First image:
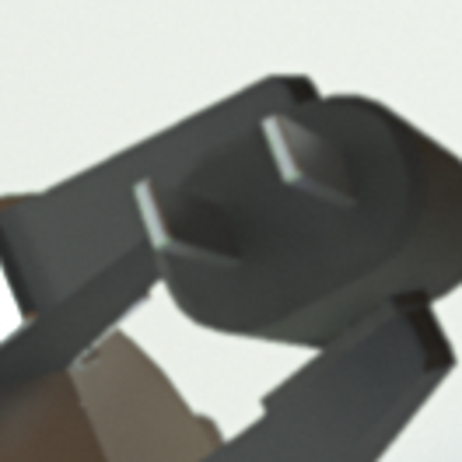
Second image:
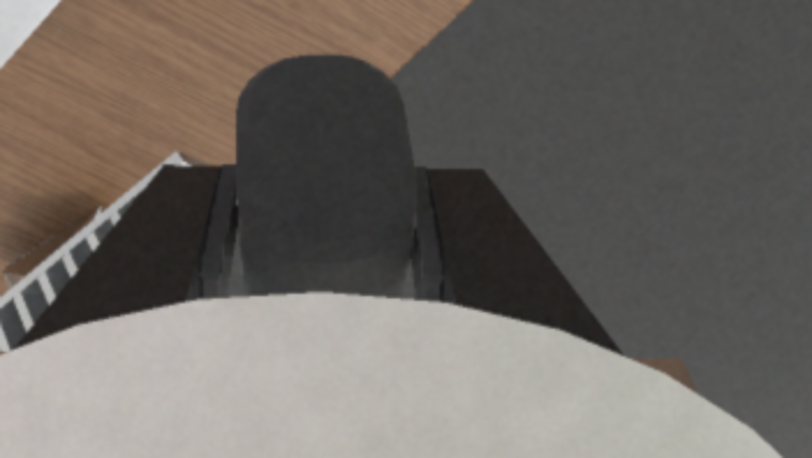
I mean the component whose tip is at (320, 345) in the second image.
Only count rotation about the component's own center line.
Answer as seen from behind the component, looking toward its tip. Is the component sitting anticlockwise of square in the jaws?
Yes

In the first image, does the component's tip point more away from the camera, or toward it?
Toward
